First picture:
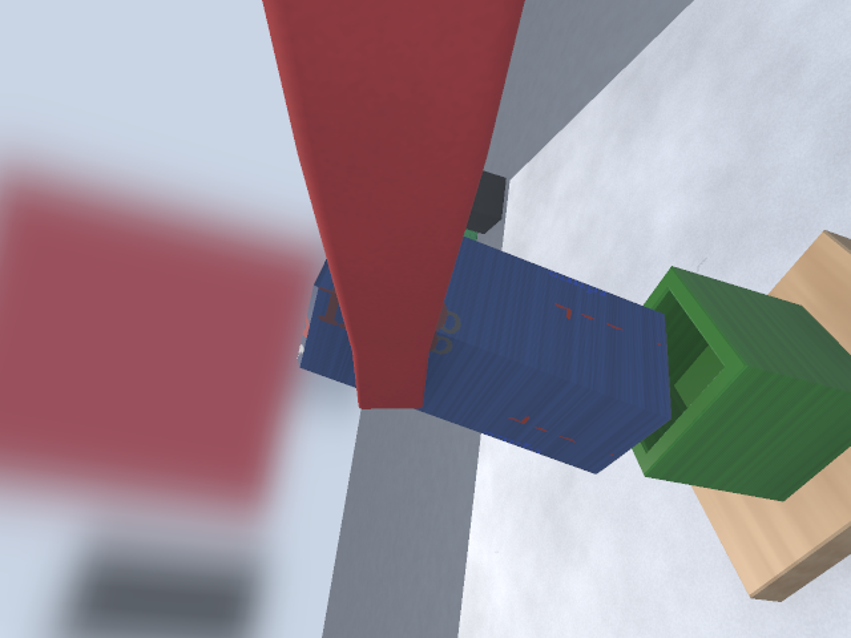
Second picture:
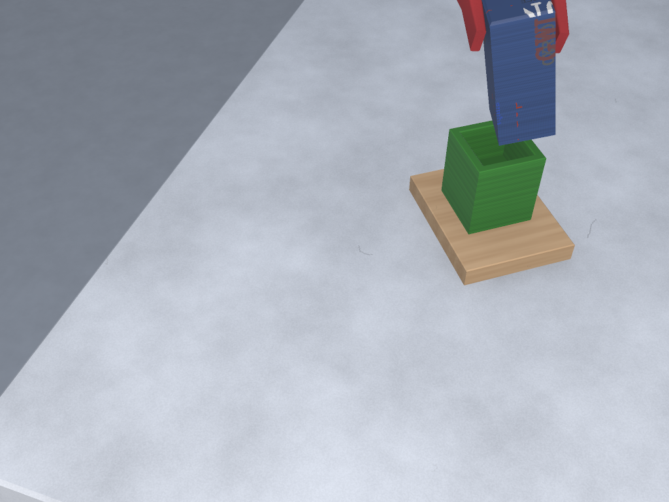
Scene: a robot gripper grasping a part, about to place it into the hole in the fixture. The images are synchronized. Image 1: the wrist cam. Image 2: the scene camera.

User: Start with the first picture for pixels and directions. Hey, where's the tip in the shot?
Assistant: (634, 397)

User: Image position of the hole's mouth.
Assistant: (657, 368)

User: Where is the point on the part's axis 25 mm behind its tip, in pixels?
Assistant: (536, 360)

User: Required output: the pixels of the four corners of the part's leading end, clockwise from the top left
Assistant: (605, 380), (665, 322), (671, 418), (603, 469)

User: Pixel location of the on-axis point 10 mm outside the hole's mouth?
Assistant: (624, 360)

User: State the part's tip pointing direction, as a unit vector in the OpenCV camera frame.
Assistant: [0.93, 0.35, 0.08]

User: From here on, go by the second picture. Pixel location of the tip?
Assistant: (521, 123)

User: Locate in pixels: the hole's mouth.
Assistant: (496, 142)

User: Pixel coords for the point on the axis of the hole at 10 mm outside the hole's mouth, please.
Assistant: (499, 127)

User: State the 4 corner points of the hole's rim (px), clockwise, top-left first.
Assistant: (460, 131), (509, 121), (534, 154), (483, 165)

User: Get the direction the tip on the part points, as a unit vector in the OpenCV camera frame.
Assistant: [0.22, 0.61, 0.76]

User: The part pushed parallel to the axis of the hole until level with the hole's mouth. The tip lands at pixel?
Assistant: (518, 140)

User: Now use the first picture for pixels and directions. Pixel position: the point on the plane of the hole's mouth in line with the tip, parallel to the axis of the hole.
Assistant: (673, 405)

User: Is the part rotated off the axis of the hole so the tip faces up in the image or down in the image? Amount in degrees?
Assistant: 7° down

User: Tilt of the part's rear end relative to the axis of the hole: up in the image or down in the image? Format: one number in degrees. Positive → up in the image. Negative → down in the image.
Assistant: 7

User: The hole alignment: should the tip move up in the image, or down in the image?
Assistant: up

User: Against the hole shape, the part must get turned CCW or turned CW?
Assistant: CCW

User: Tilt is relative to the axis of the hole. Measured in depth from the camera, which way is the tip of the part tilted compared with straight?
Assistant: Toward the camera

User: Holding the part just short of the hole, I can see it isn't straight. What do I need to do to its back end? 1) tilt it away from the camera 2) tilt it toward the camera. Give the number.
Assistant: 2

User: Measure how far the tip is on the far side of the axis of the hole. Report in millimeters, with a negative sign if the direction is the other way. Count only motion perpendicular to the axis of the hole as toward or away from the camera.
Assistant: -8.6

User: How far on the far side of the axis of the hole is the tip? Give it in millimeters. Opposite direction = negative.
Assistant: -8.6

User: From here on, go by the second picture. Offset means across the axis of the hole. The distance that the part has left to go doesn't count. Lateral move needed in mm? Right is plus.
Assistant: -10.6 mm

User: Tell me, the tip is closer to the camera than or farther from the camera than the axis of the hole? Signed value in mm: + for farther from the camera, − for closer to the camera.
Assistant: 5.2

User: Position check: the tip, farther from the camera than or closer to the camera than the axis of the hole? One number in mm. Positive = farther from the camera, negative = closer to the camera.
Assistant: 5.2
